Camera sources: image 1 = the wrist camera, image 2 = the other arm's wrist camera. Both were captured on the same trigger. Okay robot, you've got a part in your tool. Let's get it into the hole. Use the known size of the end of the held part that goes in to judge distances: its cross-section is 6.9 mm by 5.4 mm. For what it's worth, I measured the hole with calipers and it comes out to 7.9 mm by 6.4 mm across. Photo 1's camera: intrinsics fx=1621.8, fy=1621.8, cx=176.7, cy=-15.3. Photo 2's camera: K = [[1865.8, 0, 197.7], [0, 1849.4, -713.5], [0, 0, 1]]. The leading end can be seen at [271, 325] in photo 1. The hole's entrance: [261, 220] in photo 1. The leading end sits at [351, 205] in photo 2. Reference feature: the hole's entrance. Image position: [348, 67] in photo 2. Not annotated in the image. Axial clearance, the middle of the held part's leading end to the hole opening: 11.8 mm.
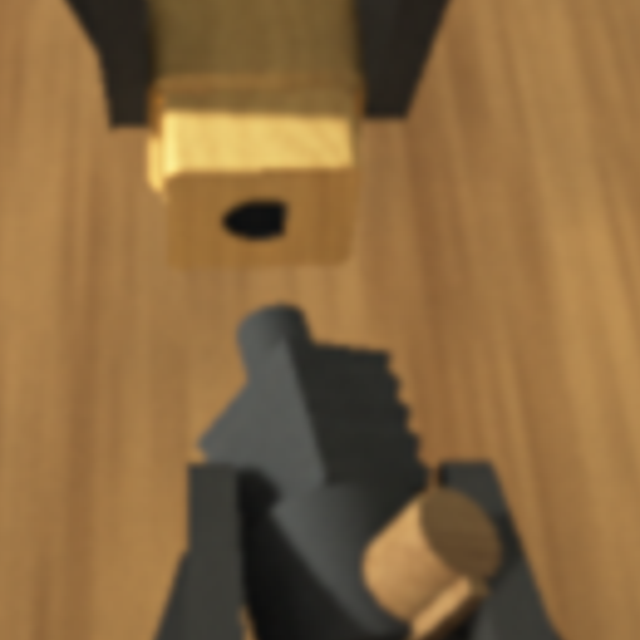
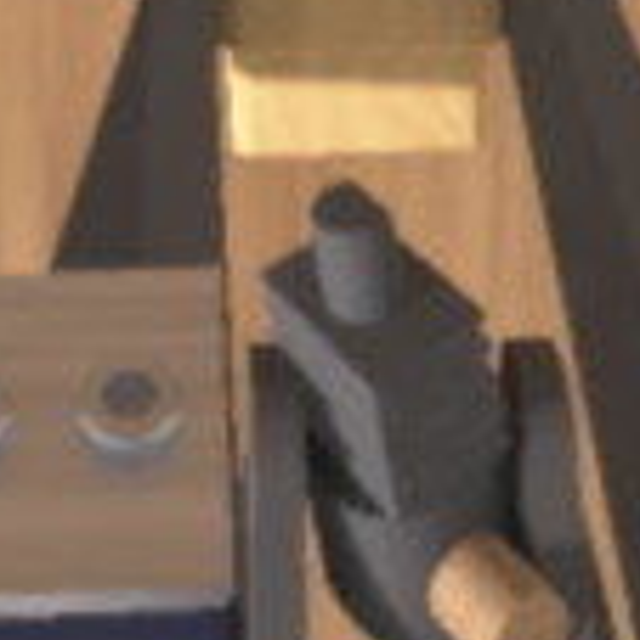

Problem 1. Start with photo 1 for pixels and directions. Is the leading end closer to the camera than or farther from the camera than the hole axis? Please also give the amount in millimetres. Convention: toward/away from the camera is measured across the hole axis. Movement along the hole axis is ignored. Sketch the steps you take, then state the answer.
Photo 1: leading end at [271, 325], hole at [261, 220]
Photo 2: leading end at [351, 205], hole at [348, 67]
Let g be the gap along the axis, d the offset away from photo 1's camera, and s the offset to the right in photo 1
s ≈ 0.2 mm
In photo 1 it looks 9.5 mm out along the axis: 0.86 g + 0.51 d = 9.5
In photo 2 it looks 10.0 mm out along the axis: 0.78 g - 0.62 d - 0.02 s = 10.0
Solving: g = 11.8 mm, d = -1.3 mm
=> 1.3 mm closer
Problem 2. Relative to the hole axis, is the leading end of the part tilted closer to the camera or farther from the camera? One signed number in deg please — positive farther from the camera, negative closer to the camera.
6
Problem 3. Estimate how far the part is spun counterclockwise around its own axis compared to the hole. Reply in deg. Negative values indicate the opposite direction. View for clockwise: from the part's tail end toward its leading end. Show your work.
Across its leading end, its midline runs from [246, 321] to [295, 328]
Matched to the hole, that would run from [242, 330] to [299, 319]
So it's rolled about 29° clockwise
=> -29
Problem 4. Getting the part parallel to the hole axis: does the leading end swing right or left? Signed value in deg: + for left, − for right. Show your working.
Leading end at [271, 325]
20 mm back along its center line: [328, 525]
If it were straight, that would be at [287, 541]
The difference has a component of 41.8 px right
At about 12.03 px/mm, that's 41.8 / 12.03 = 3.5 mm
Its tail end leans asin(3.5 / 20) = 10° that way, so its leading end points left
=> -10
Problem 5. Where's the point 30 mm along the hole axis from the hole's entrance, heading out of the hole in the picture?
[283, 525]
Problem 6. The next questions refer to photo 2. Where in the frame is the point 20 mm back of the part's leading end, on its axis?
[394, 425]
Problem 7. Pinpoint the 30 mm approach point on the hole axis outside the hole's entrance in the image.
[347, 377]
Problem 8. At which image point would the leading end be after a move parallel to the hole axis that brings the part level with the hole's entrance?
[351, 77]
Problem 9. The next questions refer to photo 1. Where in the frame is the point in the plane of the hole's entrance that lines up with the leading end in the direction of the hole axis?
[263, 213]
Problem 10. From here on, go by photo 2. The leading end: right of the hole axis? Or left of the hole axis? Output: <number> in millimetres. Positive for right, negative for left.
0.2
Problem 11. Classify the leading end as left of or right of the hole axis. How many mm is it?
0.2 mm right
